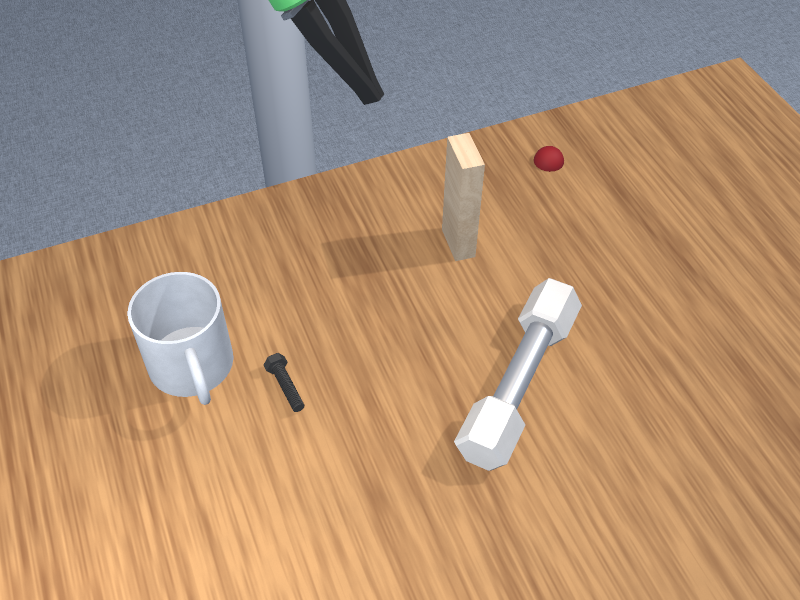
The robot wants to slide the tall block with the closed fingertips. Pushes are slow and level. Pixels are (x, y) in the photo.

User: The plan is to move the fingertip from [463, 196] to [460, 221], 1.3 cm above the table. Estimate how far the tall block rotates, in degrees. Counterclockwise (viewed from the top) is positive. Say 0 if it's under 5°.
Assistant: 0
